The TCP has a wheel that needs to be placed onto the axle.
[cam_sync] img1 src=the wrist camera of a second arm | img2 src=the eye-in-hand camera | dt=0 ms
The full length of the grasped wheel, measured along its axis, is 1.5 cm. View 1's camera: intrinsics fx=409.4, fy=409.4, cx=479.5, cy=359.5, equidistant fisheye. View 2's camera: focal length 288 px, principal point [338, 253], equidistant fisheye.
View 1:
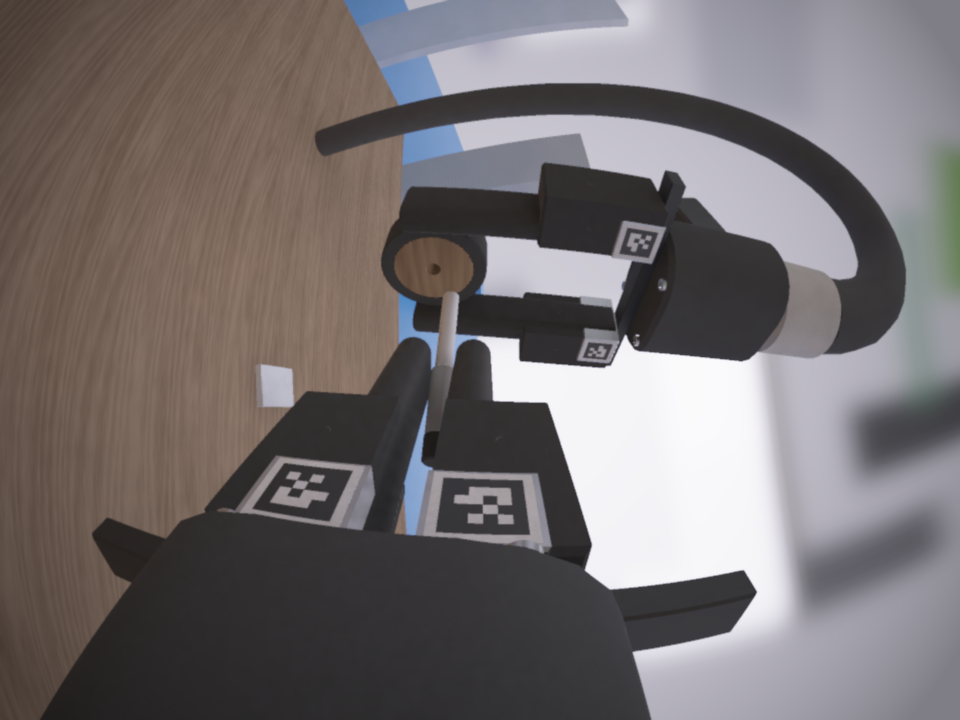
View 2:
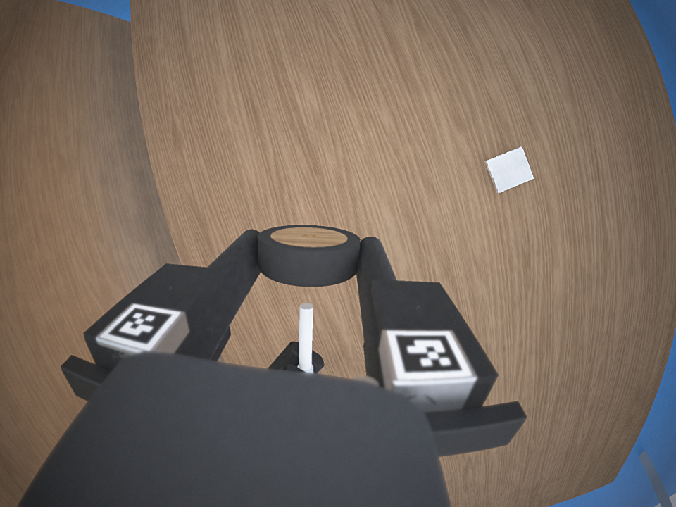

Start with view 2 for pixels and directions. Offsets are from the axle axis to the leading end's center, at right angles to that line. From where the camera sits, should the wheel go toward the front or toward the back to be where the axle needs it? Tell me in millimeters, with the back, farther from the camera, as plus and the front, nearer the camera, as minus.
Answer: -8.8 mm
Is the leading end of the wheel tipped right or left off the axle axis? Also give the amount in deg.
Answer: 0 deg
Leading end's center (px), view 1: [433, 269]
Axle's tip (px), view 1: [451, 296]
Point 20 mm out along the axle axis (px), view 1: [454, 264]
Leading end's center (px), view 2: [308, 267]
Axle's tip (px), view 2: [306, 306]
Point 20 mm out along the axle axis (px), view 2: [307, 265]
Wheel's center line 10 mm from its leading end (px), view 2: [308, 246]
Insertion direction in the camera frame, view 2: [-0.07, 0.95, 0.30]
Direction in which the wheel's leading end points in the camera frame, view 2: [-0.07, 0.95, 0.30]
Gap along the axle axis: 15.8 mm
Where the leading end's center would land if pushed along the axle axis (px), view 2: [307, 297]
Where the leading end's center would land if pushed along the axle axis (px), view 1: [428, 295]
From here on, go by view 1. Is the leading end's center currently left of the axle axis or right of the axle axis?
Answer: Left
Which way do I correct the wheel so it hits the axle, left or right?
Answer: right
